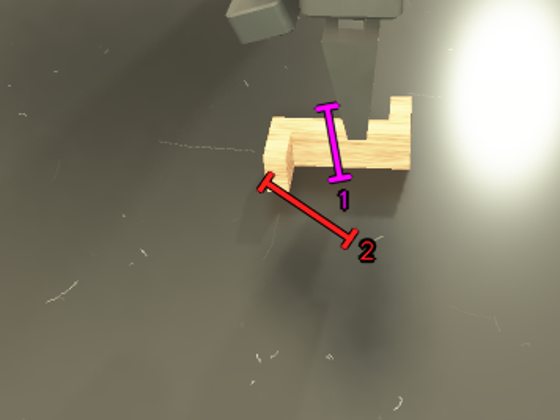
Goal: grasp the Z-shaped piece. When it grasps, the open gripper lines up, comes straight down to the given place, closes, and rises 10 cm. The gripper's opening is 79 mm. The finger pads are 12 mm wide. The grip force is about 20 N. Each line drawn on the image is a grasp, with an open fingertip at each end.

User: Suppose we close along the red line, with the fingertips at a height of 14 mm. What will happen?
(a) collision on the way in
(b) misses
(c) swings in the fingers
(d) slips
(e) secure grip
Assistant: a
